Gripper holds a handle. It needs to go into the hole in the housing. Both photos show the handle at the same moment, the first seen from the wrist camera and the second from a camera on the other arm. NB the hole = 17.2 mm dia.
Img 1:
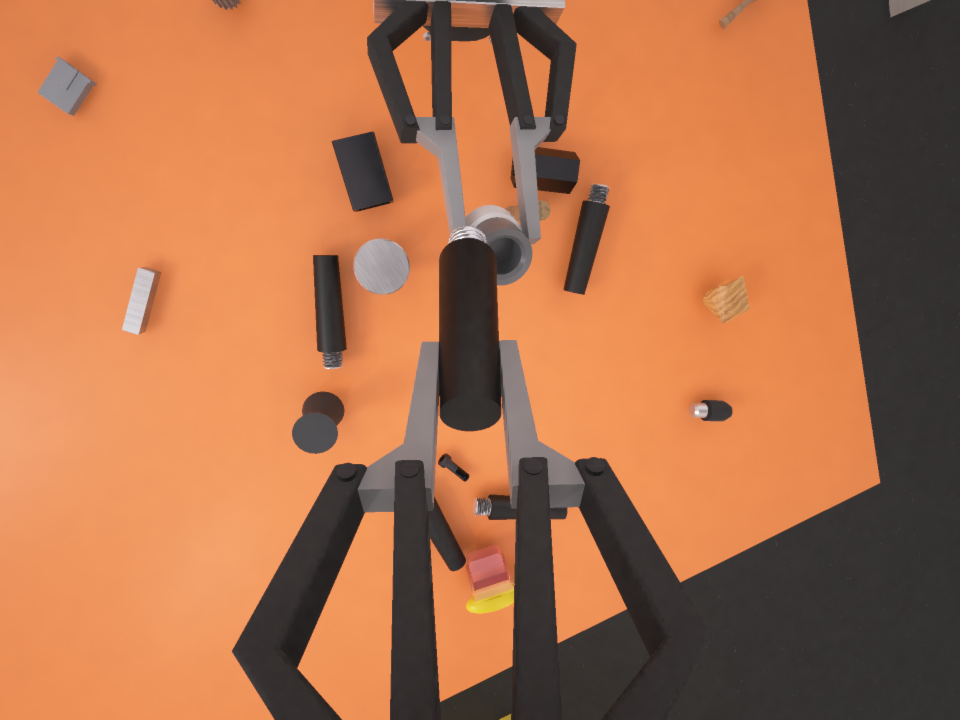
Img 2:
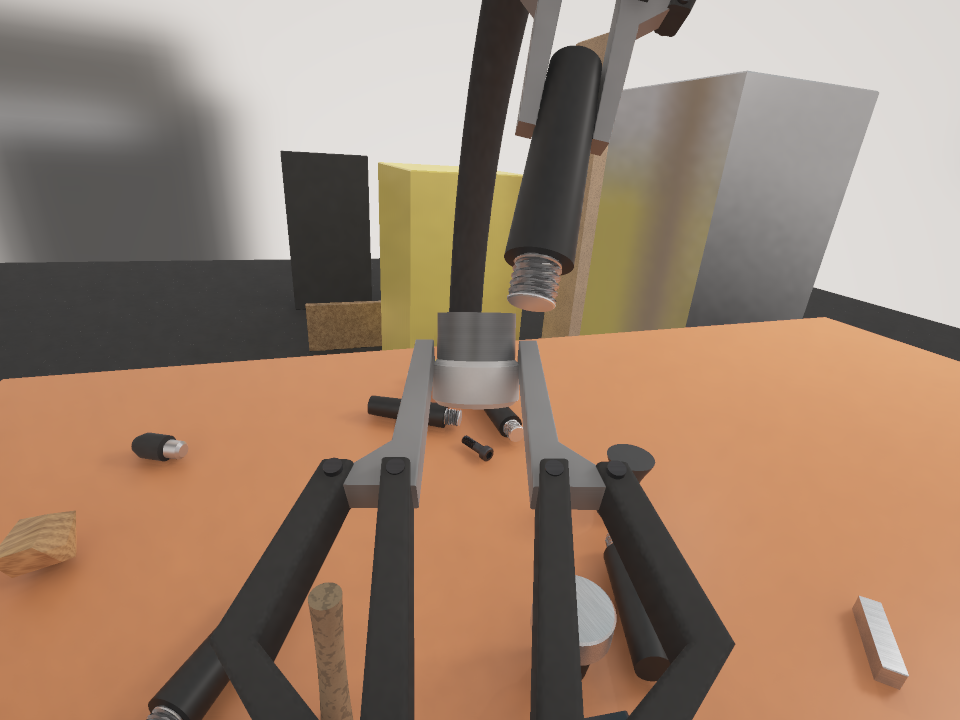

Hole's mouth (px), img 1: (503,258)
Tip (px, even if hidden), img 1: (467,241)
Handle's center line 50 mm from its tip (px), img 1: (468,325)
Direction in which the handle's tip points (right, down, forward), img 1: [-0.03, -0.75, 0.67]
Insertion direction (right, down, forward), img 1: [-0.23, -0.55, 0.80]
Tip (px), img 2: (530,304)
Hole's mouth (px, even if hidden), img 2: (476,313)
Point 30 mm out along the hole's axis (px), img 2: (477,222)
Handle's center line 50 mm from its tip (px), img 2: (557,163)
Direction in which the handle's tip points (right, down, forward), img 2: [-0.20, 0.96, -0.18]
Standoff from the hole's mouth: 2.8 mm
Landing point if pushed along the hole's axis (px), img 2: (530,313)
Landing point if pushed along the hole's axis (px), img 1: (465,238)
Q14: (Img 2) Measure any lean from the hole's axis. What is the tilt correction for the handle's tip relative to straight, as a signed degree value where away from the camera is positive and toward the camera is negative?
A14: +15°
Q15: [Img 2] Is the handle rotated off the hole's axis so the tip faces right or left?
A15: Left
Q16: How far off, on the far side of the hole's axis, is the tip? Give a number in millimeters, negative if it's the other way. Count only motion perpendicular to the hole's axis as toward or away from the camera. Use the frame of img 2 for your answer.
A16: -8.7
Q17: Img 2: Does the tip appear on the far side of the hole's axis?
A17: No
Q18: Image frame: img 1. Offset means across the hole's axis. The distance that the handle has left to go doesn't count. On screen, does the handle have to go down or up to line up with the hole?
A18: Down
